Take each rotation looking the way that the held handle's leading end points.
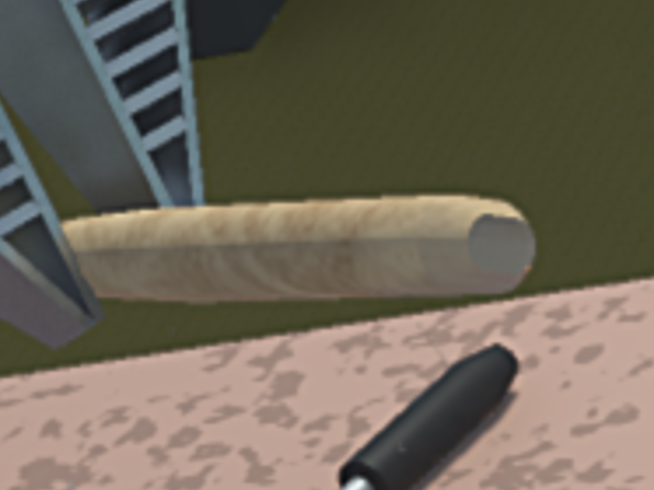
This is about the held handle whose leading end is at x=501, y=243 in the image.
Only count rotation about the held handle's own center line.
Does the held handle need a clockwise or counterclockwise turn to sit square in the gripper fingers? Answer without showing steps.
Clockwise
